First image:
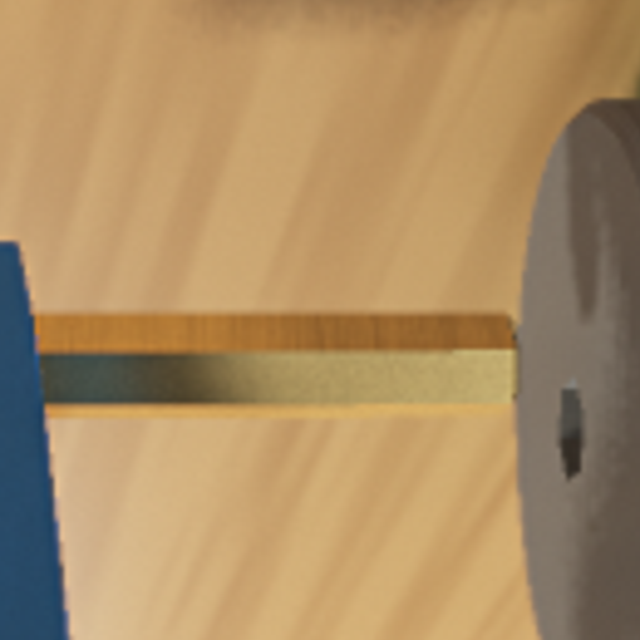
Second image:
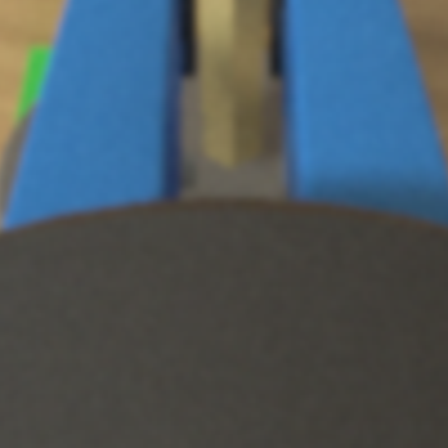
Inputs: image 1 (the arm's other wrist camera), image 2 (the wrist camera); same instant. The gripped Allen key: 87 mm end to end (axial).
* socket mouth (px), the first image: (570, 429)
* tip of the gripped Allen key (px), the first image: (510, 364)
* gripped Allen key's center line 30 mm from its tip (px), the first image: (100, 366)
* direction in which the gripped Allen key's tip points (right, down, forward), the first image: [1.00, 0.00, -0.01]
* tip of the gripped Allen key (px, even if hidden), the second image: (232, 144)
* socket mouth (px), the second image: (167, 169)
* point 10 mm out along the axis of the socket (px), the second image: (164, 118)
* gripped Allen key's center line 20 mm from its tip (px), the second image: (231, 31)
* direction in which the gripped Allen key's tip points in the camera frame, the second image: [0.03, 0.73, 0.68]
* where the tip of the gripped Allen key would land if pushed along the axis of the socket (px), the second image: (232, 175)
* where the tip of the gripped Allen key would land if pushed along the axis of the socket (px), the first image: (591, 363)

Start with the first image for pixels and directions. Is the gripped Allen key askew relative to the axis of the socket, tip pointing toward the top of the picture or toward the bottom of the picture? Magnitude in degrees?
0°

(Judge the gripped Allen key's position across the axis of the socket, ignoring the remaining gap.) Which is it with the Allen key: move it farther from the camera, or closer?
Move it farther from the camera, 6.3 mm.

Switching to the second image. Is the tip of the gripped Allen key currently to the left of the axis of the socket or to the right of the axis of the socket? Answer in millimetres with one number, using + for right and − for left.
8.0

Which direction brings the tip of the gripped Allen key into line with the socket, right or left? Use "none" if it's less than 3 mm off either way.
left
